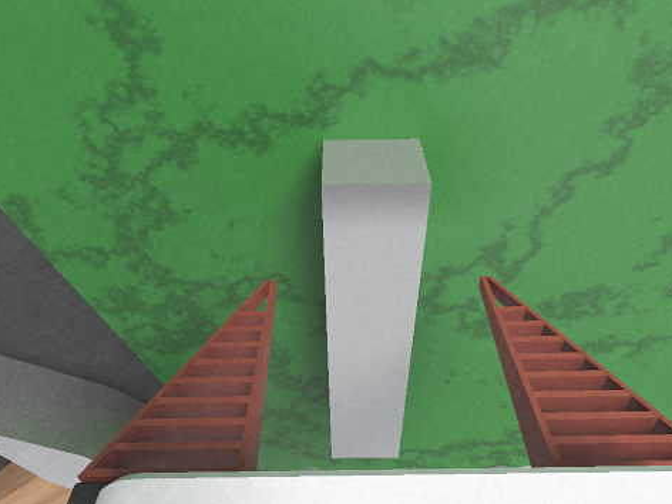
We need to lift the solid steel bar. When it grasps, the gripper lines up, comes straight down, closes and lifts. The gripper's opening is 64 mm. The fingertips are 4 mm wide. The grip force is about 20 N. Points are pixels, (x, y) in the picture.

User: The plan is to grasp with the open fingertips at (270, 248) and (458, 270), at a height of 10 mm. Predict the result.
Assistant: It swings in the fingers, since they grip too far from its center of mass.
